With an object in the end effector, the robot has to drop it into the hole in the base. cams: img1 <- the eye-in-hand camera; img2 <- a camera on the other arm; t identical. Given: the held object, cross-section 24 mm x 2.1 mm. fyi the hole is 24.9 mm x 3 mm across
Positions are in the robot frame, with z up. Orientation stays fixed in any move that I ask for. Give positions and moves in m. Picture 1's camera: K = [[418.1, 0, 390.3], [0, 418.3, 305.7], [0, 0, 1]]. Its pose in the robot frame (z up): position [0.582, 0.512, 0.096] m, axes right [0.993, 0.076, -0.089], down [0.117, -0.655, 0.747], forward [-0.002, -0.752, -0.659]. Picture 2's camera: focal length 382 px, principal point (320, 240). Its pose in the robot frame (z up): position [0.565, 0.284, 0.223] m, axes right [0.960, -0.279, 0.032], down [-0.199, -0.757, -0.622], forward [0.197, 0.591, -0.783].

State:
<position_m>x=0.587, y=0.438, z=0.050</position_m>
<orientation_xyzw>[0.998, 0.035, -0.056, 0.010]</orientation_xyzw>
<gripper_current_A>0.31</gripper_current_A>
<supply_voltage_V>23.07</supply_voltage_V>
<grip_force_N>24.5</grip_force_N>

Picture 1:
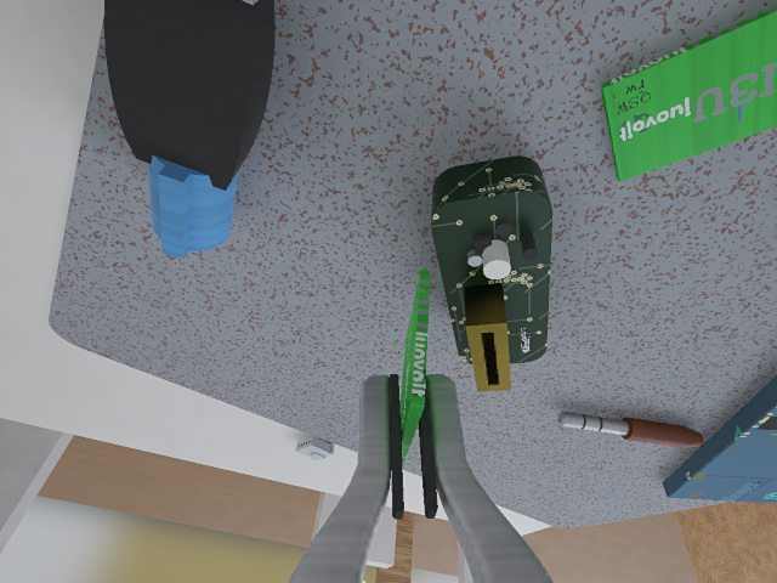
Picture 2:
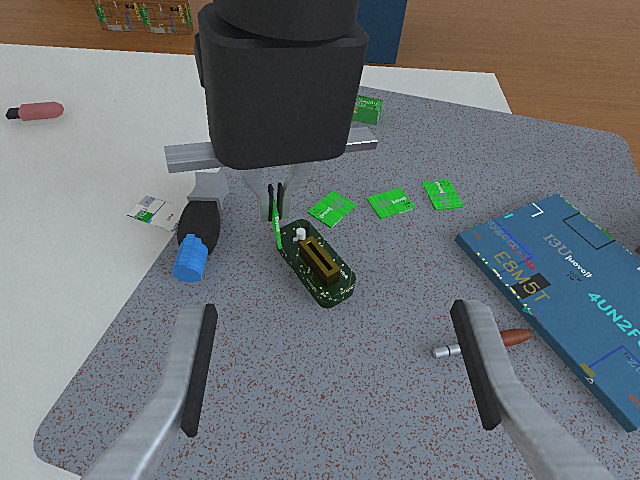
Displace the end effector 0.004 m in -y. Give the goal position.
x=0.587, y=0.434, z=0.050
